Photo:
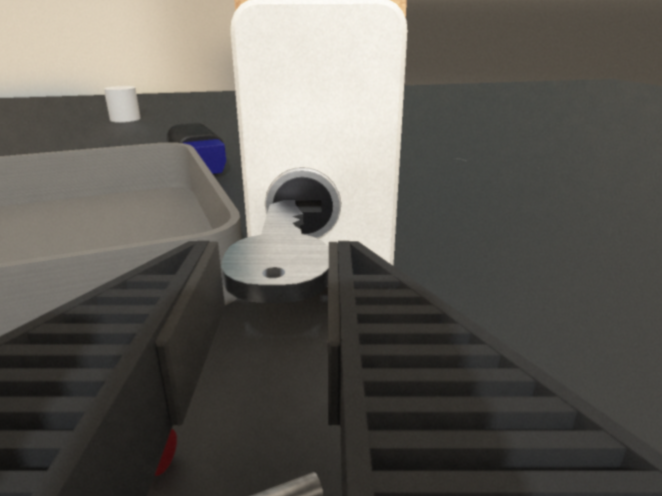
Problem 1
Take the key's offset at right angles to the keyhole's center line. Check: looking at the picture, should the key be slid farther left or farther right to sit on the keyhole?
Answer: Farther right
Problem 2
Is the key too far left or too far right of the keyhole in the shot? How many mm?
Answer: Left, 3.2 mm
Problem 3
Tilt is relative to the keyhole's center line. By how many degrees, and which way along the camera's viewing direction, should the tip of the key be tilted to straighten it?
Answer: 3° away from the camera
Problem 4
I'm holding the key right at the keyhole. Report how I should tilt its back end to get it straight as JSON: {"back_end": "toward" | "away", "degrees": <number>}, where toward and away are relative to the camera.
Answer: {"back_end": "toward", "degrees": 3}
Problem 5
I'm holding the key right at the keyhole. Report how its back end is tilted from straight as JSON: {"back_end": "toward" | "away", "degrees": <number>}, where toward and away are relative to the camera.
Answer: {"back_end": "away", "degrees": 3}
